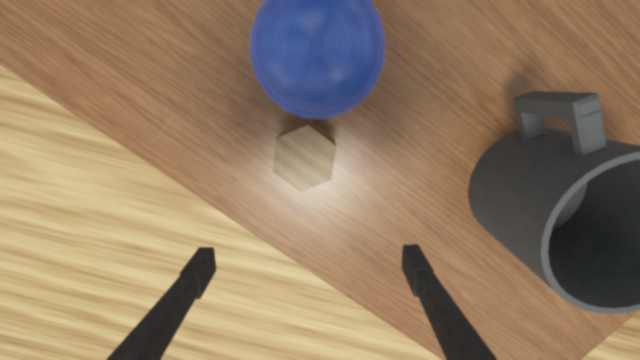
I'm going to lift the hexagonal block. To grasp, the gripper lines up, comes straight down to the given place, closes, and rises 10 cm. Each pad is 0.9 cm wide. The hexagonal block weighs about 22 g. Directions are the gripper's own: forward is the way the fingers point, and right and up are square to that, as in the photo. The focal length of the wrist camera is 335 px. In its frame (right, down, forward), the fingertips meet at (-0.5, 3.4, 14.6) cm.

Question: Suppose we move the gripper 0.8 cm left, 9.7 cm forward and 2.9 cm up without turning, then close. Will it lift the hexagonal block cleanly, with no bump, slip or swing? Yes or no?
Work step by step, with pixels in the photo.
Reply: Open fingertips: (242, 150) and (360, 149)
Their height above the table: 0.8 cm
Way in: clear.
The fingers overlap it by 2.2 cm from their tips.
Width at the pads: 3.8 cm
Once gripped, the pads press on it about 5° from head-on.
Weight: about 22 g
Center of mass: (305, 154), 0.2 cm horizontally from the middle of where it's gripped
The pads can hold that.
Answer: Yes
